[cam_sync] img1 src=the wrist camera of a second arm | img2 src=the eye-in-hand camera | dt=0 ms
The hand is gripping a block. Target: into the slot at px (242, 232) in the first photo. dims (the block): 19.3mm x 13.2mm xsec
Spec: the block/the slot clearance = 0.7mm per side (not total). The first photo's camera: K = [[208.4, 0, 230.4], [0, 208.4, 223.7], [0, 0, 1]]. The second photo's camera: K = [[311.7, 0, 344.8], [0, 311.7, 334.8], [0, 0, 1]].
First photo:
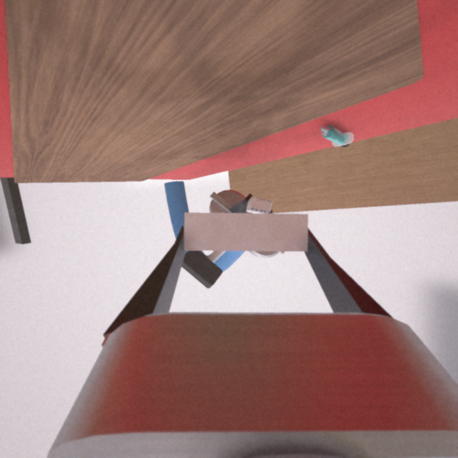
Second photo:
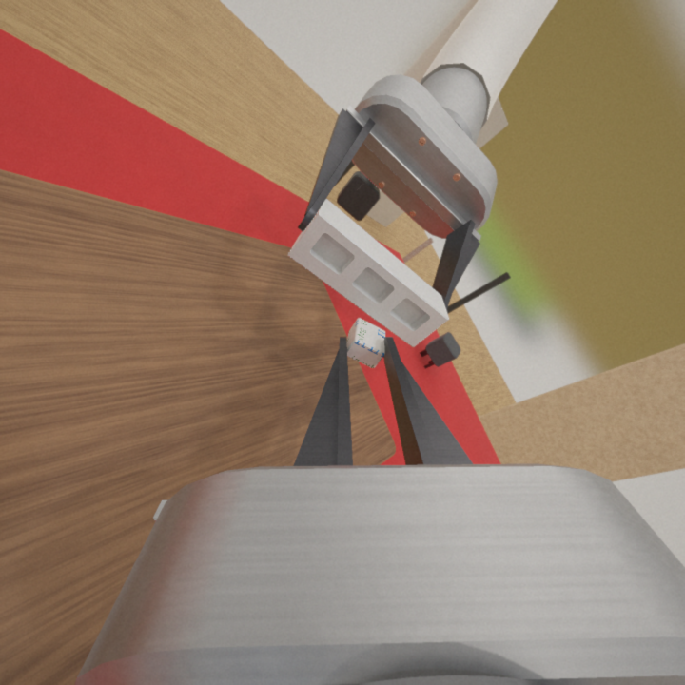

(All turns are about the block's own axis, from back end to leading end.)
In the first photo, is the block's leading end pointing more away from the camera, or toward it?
Toward
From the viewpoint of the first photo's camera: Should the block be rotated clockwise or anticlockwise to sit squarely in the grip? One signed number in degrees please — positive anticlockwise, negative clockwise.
-27
